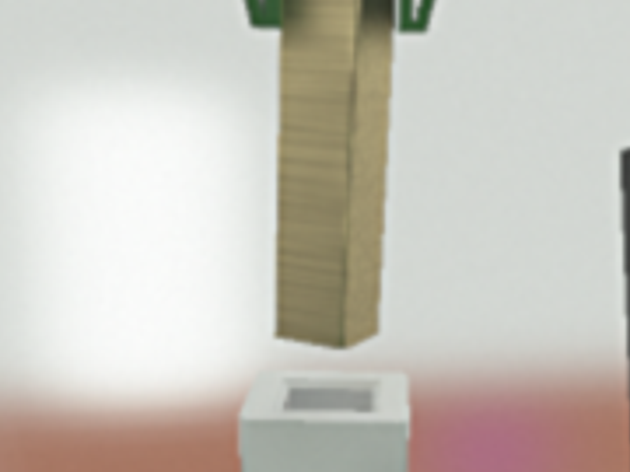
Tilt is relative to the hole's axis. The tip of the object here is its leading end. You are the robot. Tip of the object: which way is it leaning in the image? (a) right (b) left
b

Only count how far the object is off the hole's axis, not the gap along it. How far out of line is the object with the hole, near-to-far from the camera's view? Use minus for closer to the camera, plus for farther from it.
-2.4 mm
